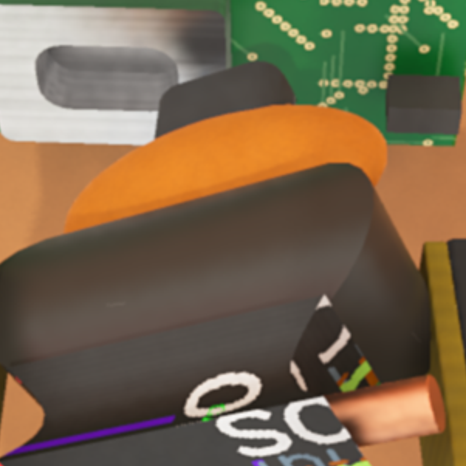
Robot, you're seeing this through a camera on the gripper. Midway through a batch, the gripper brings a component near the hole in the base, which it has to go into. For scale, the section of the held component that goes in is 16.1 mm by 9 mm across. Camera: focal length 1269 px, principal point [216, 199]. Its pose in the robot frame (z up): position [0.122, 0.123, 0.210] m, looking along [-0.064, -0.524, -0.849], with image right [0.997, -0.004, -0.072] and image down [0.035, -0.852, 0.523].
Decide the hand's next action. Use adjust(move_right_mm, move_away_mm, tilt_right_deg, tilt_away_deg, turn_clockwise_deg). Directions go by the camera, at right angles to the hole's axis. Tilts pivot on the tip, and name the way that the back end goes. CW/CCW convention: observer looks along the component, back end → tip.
adjust(-14.8, 4.0, 0, 0, 24)

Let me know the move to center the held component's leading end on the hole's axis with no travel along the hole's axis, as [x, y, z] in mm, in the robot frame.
[-15.3, -1.6, -0.5]

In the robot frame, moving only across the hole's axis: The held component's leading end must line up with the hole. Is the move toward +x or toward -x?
-x

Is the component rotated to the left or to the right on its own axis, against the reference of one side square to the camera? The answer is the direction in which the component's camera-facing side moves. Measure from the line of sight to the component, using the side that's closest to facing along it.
left

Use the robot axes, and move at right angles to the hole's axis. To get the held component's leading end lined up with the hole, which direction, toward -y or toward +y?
-y

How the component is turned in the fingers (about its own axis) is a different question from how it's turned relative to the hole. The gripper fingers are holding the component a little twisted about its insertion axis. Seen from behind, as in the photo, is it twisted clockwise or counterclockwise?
Counterclockwise

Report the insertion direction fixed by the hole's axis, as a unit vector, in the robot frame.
[0.00, 0.27, -0.96]

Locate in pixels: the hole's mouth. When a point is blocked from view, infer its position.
[107, 79]

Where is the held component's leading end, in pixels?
[227, 98]

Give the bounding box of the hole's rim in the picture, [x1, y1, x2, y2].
[34, 45, 179, 111]

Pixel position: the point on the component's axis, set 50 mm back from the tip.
[194, 463]

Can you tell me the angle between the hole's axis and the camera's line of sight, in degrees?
43°

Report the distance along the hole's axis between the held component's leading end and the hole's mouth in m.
0.0046 m

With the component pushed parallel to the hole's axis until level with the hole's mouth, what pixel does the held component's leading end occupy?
[229, 72]

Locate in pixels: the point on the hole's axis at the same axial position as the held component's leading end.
[102, 104]

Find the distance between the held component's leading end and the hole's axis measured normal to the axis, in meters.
0.0154 m
